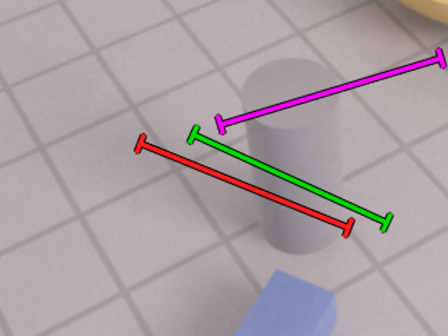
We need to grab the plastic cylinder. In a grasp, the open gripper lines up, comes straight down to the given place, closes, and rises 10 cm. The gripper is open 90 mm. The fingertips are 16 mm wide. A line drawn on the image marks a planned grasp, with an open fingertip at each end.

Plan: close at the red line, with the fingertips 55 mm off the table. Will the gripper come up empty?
Yes.
